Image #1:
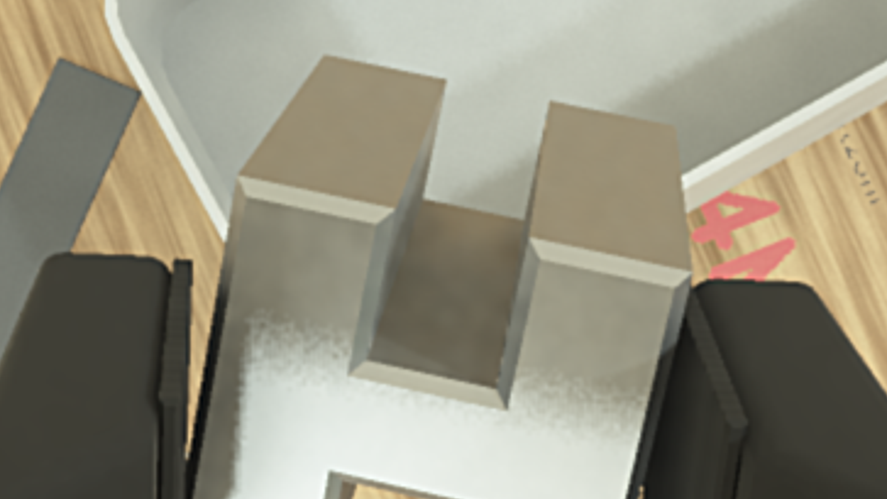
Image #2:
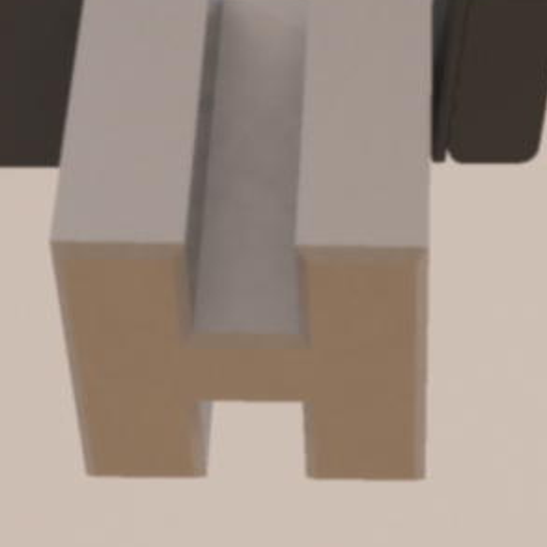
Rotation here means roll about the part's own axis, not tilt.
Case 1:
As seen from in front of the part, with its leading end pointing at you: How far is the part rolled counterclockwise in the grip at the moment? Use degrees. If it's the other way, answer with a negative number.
7
